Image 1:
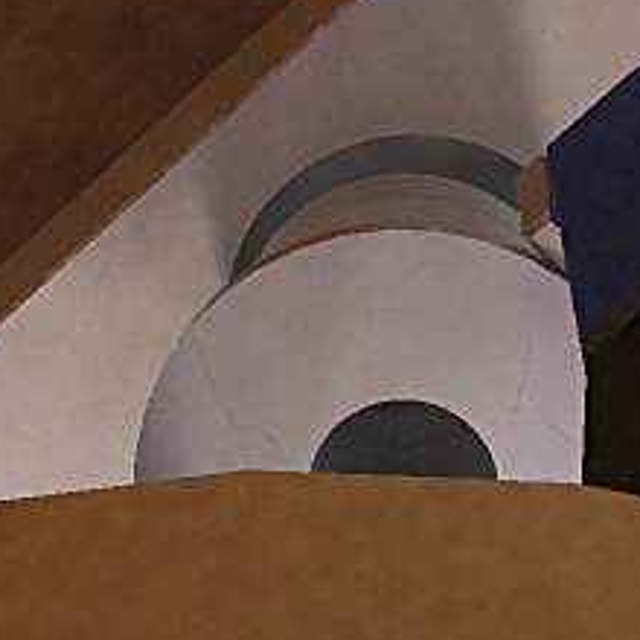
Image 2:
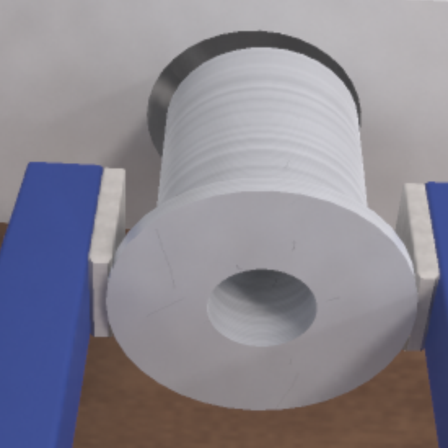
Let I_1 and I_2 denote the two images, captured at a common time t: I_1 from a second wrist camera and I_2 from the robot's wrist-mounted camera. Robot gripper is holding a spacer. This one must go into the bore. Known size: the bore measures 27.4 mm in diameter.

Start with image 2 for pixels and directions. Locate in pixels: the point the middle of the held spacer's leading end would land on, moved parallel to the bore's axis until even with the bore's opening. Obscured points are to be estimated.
(262, 119)
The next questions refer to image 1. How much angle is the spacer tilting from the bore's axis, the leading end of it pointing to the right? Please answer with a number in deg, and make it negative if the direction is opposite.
0
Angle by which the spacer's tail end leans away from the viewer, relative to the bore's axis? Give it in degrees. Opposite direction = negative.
0
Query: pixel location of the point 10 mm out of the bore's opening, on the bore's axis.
(415, 361)
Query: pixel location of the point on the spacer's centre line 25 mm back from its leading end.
(404, 457)
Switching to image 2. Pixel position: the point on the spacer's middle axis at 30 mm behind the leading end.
(262, 302)
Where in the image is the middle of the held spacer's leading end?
(262, 127)
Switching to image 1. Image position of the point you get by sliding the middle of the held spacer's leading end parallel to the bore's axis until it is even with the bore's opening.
(407, 331)
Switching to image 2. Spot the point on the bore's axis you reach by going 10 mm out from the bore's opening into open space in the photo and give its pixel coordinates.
(253, 171)
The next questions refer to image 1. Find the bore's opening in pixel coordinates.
(415, 319)
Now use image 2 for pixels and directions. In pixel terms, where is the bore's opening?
(254, 120)
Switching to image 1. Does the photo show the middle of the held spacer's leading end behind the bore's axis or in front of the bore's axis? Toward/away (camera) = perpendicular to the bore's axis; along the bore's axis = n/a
Behind
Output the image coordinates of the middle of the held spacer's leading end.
(407, 338)
